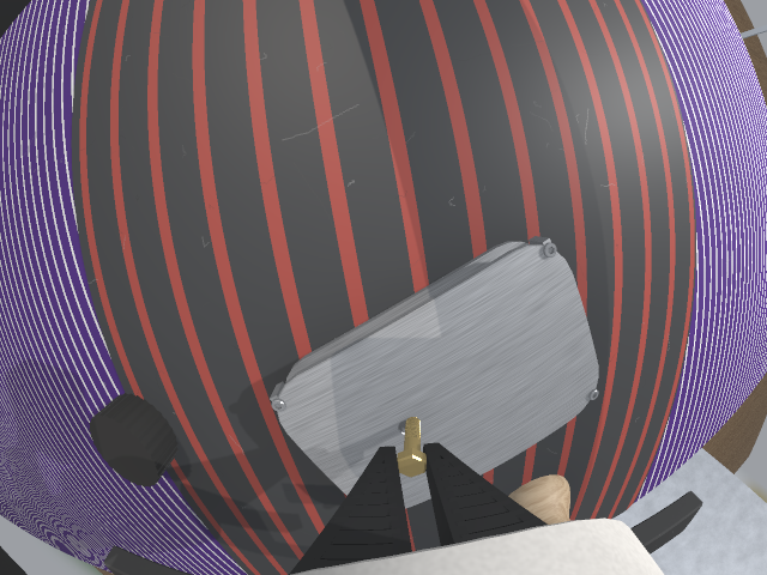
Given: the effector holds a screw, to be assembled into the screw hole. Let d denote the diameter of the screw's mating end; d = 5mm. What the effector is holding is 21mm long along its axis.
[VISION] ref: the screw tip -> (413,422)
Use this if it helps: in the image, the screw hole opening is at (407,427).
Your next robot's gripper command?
Tilt the screw's back end 8.8° right, pivoting on its tip. Shift the screw 2.1 mm left and 1.8 mm to the far side. Then push it straight in.
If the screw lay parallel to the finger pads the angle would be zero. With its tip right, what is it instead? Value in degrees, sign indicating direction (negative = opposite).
9.0
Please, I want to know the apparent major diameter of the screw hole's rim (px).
17 px
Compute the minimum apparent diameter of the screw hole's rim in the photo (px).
13 px
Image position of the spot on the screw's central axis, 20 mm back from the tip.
(411,464)
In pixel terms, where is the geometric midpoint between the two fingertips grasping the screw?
(409,451)
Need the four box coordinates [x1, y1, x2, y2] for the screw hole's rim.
[399, 420, 416, 433]
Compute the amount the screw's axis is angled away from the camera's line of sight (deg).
36.6°
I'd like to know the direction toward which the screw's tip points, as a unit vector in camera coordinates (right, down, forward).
[0.12, -0.20, 0.97]
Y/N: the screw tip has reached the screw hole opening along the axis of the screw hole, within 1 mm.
Yes
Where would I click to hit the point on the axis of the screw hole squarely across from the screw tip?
(407,428)
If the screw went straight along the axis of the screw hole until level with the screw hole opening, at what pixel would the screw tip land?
(412,421)
